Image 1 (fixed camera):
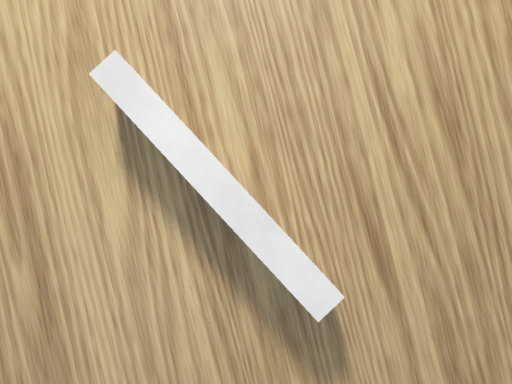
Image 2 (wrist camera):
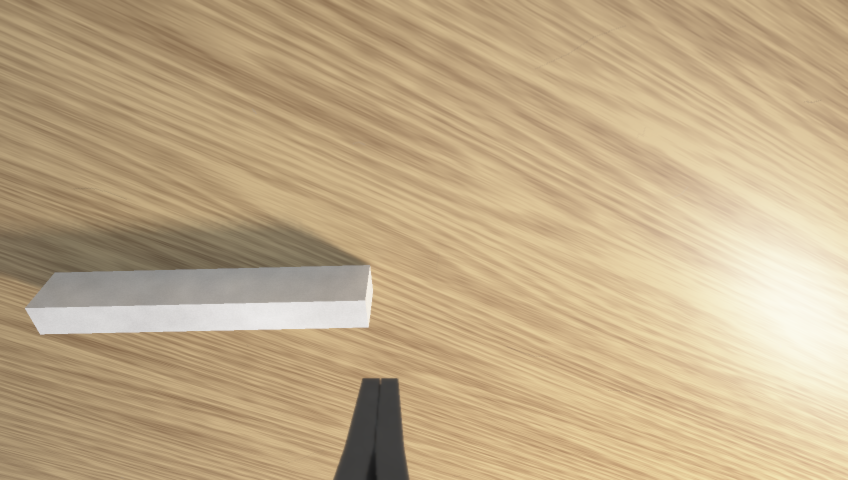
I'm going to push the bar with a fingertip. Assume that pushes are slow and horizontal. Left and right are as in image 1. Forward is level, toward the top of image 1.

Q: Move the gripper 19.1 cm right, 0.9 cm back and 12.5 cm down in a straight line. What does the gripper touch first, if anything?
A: Nothing
